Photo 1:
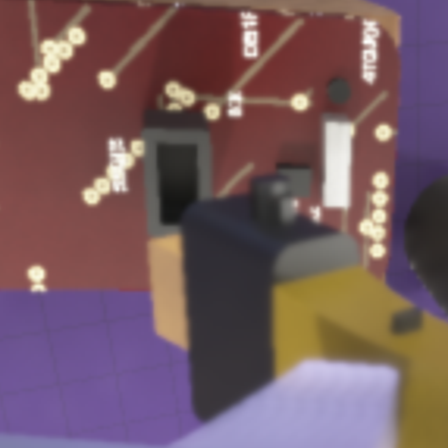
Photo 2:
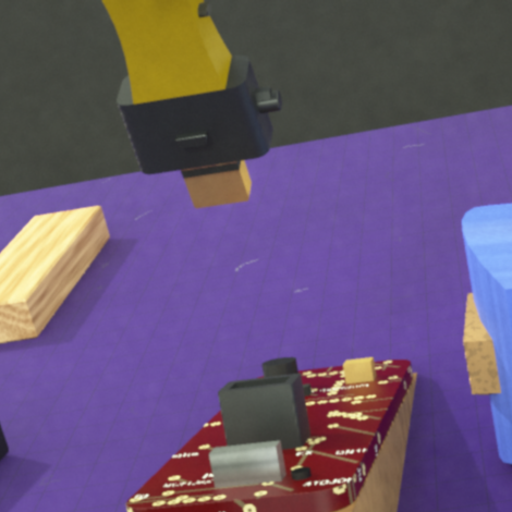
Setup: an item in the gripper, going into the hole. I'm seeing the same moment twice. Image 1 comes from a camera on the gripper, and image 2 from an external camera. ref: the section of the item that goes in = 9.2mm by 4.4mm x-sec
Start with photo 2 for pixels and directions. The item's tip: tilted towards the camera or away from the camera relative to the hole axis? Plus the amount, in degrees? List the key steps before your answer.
If it were straight, the item would be seen about 87° from end-on
It's seen about 55° from end-on
Its rear end leans 87 - 55 = 32° towards the camera, so its tip points away from the camera
Answer: Away, 32 degrees
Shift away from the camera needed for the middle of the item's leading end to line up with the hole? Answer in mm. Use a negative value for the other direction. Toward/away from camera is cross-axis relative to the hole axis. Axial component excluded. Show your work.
Photo 2: tip at (223, 196), hole at (259, 382)
Photo 1: tip at (170, 282), hole at (178, 185)
Let g be the gap along the axis, d the offset away from photo 2's camera, and s the offset to the right in photo 2
s ≈ -0.7 mm
In photo 2 it looks 30.7 mm out along the axis: 0.98 g + 0.2 d = 30.7
In photo 1 it looks -1.2 mm across the axis (right is positive): -0.96 d - 0.28 s = -1.2
Solving: g = 31.0 mm, d = 1.5 mm
Answer: -1.5
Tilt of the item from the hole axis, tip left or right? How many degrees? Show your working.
Tip at (223, 196)
30 mm back along its center line: (167, 35)
If it were straight, that would be at (191, 9)
The difference has a component of 26.7 px left
At about 6.6 px/mm, that's 26.7 / 6.6 = 4.0 mm
Its rear end leans asin(4.0 / 30) = 8° that way, so its tip points right
Answer: Right, 8 degrees
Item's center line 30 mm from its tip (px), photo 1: (377, 385)
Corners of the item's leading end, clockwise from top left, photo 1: (147, 241), (185, 234), (191, 320), (155, 329)
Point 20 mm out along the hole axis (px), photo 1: (180, 236)
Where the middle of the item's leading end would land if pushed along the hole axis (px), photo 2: (255, 381)
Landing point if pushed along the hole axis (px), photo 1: (168, 193)
